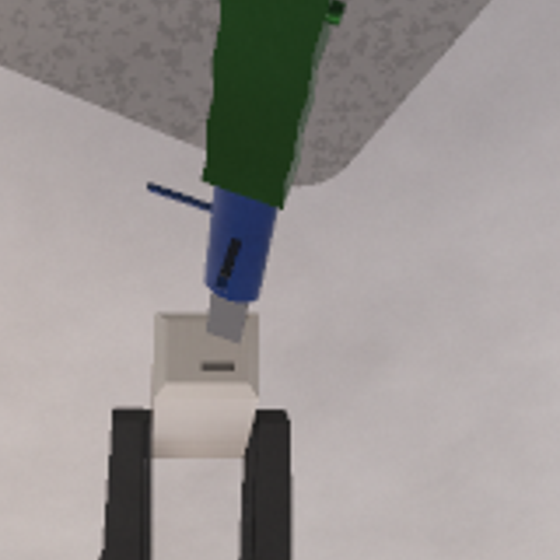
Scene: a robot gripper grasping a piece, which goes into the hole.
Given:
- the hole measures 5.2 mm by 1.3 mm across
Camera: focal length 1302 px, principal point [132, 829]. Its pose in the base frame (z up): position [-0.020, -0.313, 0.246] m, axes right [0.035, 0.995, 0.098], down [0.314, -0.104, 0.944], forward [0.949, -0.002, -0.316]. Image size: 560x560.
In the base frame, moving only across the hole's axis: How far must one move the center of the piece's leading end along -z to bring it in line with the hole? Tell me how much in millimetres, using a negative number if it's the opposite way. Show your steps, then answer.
Move right ≈ -0.1 mm, along [0.08, 0.96, 0.25]
Move farther from the camera ≈ 6.4 mm, along [-0.29, 0.26, -0.92]
z: -0.1 × 0.25 + 6.4 × -0.92 = -5.9 mm
Final answer: 5.9
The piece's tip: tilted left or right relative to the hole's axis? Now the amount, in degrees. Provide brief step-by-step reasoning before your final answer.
Tip at [223, 335]
50 mm back along its center line: [259, 119]
If it were straight, that would be at [259, 120]
The difference has a component of 0.2 px left
At about 10.83 px/mm, that's 0.2 / 10.83 = 0.0 mm
Its rear end leans asin(0.0 / 50) = 0° that way
Final answer: 0 degrees
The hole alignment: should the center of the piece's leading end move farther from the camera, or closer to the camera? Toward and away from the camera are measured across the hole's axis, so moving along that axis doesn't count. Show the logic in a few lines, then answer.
Tip at [223, 335], hole at [218, 366]
Gap along the axis ≈ 27.5 mm
Pushed straight in, it lands at [212, 407]
Its miss has a component of 42.1 px closer to the camera
Scale that way ≈ 6.54 px/mm
Offset = 42.1 / 6.54 = 6.4 mm
Final answer: Farther
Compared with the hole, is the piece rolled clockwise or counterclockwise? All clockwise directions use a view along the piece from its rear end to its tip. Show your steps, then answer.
Across its tip, its midline runs from [206, 329] to [240, 341]
Matched to the hole, that would run from [205, 335] to [241, 335]
So it's rolled about 19° clockwise
Final answer: Clockwise
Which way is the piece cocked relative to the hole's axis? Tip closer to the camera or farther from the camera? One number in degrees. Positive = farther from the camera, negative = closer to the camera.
0
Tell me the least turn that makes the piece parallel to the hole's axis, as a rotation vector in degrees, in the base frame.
[0, 0, 0]
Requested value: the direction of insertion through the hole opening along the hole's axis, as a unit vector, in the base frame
[0.95, 0.00, -0.30]
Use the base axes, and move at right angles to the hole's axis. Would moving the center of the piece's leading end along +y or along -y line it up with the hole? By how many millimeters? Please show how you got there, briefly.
Move right ≈ -0.1 mm, along [0.08, 0.96, 0.25]
Move farther from the camera ≈ 6.4 mm, along [-0.29, 0.26, -0.92]
y: -0.1 × 0.96 + 6.4 × 0.26 = 1.6 mm
Final answer: 1.6 mm +y
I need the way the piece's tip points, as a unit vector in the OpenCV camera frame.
[0.00, 0.02, 1.00]
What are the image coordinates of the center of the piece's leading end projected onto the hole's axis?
[230, 287]
